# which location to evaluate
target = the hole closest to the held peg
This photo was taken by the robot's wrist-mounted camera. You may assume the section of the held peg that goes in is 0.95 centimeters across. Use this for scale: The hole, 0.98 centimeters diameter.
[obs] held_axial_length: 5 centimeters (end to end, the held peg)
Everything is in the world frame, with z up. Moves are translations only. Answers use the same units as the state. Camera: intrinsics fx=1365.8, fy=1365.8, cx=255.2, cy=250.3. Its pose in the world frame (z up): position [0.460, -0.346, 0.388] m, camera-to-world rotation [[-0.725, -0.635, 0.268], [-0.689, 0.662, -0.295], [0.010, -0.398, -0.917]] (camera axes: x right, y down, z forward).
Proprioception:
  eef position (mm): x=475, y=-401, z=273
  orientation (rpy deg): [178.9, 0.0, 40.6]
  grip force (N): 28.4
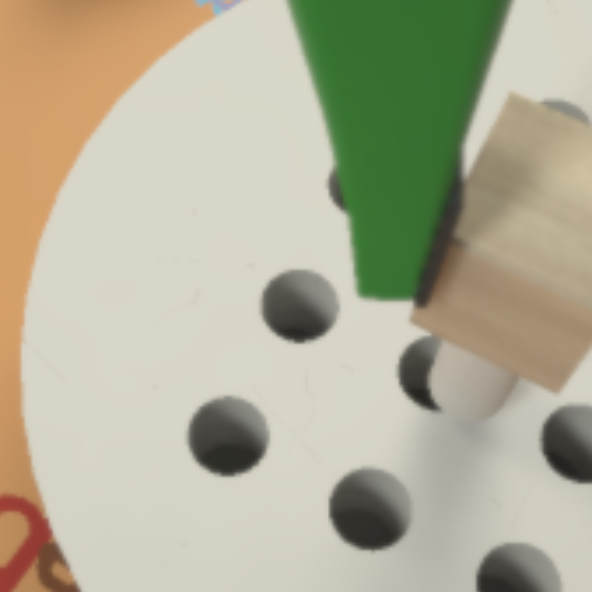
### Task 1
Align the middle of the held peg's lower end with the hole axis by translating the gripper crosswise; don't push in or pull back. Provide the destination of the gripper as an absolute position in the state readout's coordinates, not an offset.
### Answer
x=479, y=-401, z=273
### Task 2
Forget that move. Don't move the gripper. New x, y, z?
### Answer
x=475, y=-401, z=273
